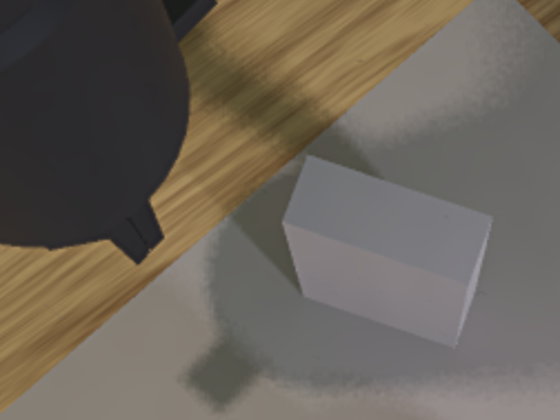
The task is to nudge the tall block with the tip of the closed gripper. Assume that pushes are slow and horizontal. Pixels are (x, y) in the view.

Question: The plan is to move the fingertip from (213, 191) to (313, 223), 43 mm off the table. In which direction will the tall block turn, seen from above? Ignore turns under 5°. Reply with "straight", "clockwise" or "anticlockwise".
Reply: straight
